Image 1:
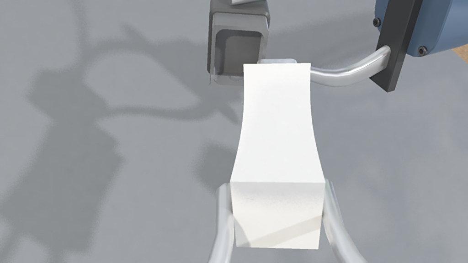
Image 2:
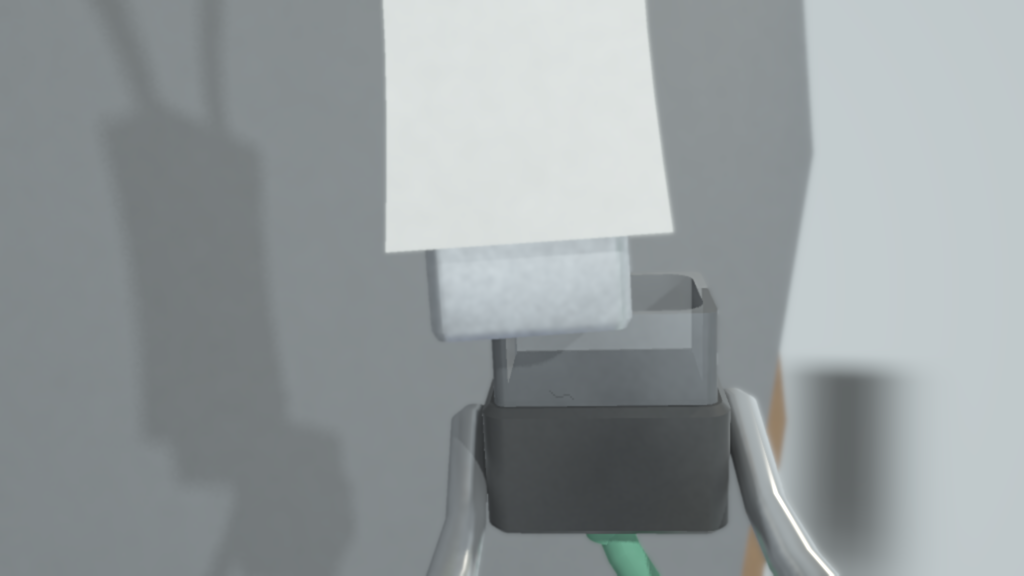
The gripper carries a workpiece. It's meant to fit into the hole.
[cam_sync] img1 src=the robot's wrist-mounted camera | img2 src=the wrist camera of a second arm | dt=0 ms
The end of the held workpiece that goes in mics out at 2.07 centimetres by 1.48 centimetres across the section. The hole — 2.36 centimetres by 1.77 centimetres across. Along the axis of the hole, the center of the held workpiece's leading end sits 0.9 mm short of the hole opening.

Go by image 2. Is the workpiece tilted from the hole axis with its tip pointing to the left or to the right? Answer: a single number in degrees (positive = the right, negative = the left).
1
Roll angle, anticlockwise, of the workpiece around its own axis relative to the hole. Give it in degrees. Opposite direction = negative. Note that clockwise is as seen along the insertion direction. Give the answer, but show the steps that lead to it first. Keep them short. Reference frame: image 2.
Across its tip, its midline runs from (438, 329) to (618, 316)
Matched to the hole, that would run from (440, 326) to (619, 318)
So it's rolled about 8° anticlockwise
Answer: 8
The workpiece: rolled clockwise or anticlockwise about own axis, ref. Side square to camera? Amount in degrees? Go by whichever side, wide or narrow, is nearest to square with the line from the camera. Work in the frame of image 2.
Anticlockwise, 3°
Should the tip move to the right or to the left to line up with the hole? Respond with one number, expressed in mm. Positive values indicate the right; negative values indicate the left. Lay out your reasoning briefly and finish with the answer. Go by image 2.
Tip at (529, 322), hole at (602, 292)
Gap along the axis ≈ 0.9 mm
Pushed straight in, it lands at (529, 330)
Its miss has a component of 73.6 px to the left
Scale that way ≈ 8.56 px/mm
Offset = 73.6 / 8.56 = 8.6 mm
Answer: 8.6
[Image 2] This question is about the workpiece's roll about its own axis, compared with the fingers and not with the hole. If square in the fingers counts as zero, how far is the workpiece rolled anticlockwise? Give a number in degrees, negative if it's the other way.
-1
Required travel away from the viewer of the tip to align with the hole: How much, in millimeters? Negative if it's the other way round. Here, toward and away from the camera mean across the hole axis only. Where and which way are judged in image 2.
15.5
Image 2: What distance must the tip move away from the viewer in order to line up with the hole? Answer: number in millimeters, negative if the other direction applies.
15.5
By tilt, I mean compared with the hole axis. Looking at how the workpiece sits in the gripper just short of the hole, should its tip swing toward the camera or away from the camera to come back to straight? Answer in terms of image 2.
Its tip should swing 5° away from the camera.
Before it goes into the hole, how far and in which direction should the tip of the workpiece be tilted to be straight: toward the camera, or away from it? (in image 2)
5° away from the camera
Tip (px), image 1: (276, 81)
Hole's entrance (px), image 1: (238, 59)
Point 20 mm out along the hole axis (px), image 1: (239, 87)
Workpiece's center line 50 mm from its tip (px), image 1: (276, 172)
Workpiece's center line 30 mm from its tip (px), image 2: (511, 39)
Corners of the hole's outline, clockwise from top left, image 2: (514, 277), (690, 273), (706, 309), (501, 313)
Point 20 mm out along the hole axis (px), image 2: (598, 130)
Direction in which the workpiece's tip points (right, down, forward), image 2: [0.06, 0.99, 0.16]
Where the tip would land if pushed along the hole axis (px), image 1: (276, 79)
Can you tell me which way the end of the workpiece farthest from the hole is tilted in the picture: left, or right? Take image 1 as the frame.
Left
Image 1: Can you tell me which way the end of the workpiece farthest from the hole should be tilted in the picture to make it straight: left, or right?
Right
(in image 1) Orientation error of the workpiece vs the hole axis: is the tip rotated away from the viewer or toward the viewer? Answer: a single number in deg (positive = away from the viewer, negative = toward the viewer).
0
